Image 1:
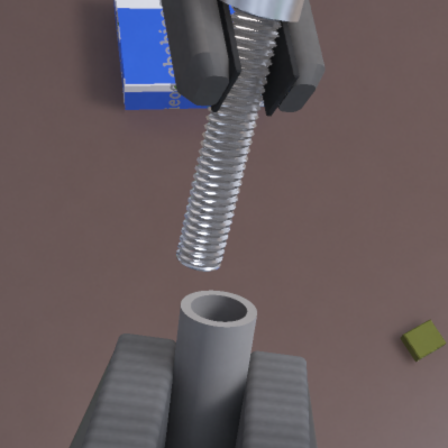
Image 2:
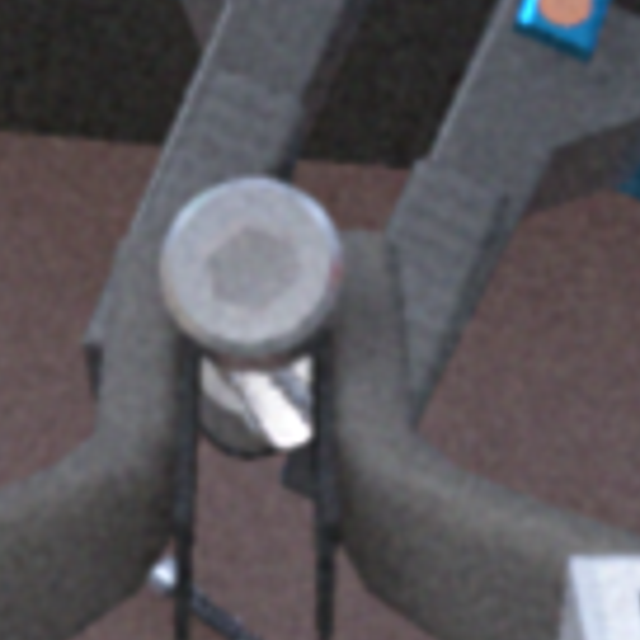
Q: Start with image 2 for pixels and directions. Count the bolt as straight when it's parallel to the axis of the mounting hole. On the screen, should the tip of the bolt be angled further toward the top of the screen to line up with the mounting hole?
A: Yes
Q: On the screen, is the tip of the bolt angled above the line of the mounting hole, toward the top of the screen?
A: No
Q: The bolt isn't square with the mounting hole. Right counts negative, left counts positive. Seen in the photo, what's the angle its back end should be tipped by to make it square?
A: -5°
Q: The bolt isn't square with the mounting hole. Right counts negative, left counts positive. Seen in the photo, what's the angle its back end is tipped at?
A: 5°
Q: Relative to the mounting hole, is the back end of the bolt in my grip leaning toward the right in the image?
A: No
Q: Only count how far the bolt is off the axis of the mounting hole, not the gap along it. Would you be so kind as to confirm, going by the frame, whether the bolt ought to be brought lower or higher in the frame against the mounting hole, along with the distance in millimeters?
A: Higher, 4.5 mm
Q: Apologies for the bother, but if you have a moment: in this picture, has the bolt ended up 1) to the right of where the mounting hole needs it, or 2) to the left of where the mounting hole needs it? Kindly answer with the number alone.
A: 1
